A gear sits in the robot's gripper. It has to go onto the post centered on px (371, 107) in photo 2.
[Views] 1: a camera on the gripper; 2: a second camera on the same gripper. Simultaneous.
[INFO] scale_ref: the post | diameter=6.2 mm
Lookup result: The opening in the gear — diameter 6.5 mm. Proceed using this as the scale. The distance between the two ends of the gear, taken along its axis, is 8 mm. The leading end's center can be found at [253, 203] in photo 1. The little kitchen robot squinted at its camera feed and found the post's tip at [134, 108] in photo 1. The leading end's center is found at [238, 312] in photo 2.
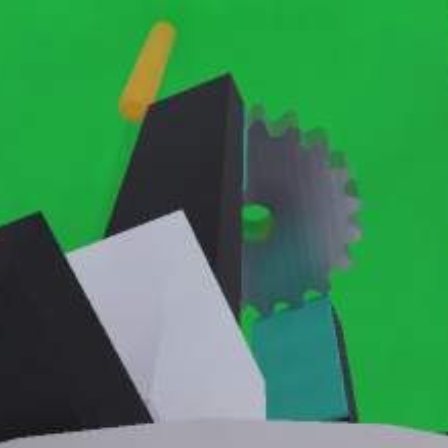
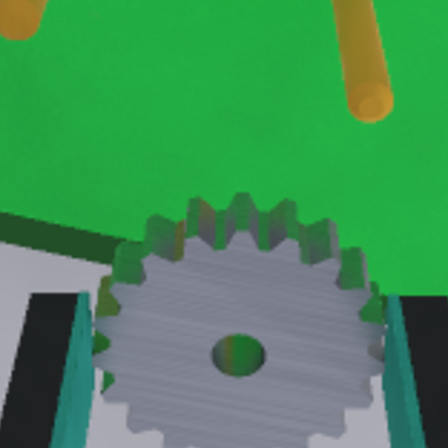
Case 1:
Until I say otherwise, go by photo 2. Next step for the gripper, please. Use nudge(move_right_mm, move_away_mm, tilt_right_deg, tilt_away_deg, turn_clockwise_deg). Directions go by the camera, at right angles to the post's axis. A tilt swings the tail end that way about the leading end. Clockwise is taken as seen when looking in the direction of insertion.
nudge(19.1, -15.2, 0, 0, 0)
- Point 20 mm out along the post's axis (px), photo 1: [120, 145]
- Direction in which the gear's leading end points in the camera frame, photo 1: [0.00, -0.33, 0.94]
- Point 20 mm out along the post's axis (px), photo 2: [386, 189]
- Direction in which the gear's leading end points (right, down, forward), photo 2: [0.01, -0.42, 0.91]
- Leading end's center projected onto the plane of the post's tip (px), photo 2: [239, 213]
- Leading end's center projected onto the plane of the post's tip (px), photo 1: [253, 157]
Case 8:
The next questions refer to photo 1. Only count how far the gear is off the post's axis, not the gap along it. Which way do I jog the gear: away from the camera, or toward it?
toward
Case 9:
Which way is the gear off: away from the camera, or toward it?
away
